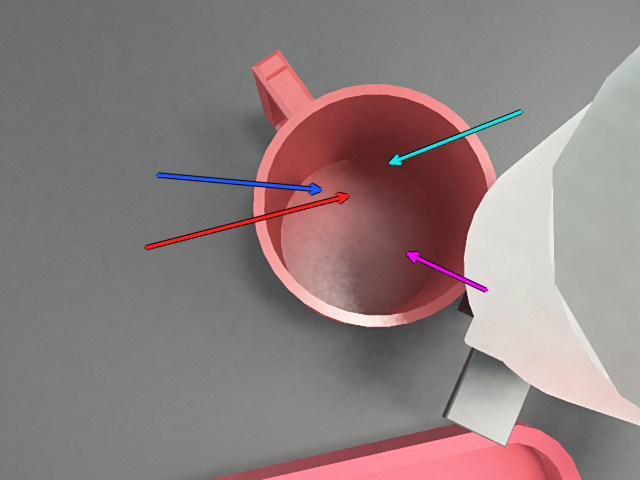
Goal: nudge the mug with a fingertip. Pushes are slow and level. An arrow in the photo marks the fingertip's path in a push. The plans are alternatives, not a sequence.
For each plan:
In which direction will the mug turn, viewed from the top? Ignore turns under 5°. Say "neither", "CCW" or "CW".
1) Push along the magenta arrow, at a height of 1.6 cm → neither
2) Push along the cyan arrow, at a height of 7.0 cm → CCW
